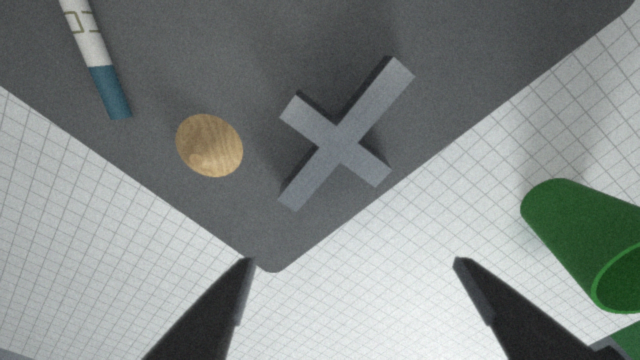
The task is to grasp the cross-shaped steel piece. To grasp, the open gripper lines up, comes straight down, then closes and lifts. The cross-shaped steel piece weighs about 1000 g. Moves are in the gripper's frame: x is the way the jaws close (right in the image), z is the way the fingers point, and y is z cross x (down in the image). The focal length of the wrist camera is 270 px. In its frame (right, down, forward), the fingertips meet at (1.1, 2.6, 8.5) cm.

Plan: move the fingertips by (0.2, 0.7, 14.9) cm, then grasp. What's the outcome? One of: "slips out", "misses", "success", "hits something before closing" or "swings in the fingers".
success

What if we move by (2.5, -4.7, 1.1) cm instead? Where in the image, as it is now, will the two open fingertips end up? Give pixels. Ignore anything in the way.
(335, 103) and (562, 101)

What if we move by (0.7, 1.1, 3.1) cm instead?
(290, 229) and (431, 229)
